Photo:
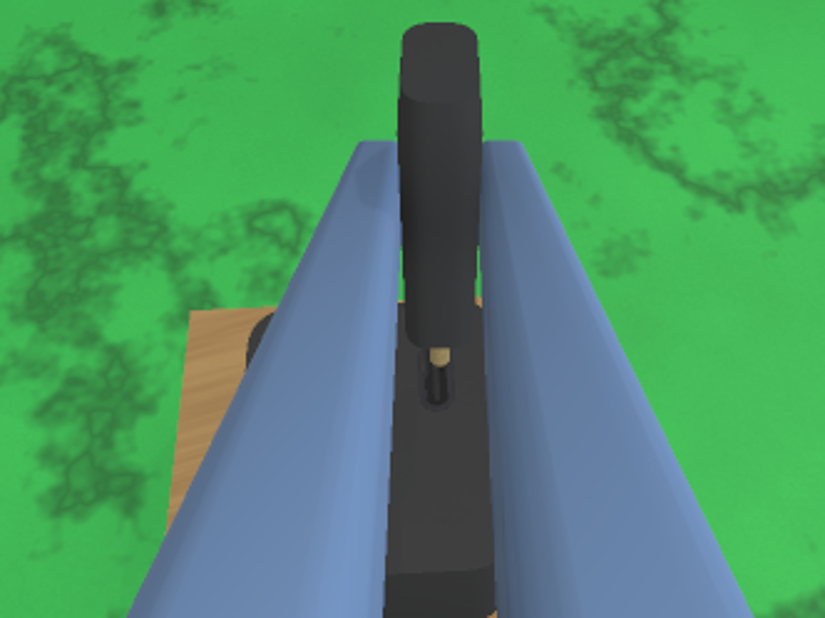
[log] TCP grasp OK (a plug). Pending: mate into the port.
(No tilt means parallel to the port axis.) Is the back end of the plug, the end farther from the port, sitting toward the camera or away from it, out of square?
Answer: Away from it
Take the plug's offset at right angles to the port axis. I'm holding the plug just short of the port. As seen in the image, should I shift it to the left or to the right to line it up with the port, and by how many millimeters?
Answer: To the left, 1 mm
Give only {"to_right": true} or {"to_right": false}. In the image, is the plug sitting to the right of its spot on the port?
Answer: {"to_right": true}
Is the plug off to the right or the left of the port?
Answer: It's off to the right.
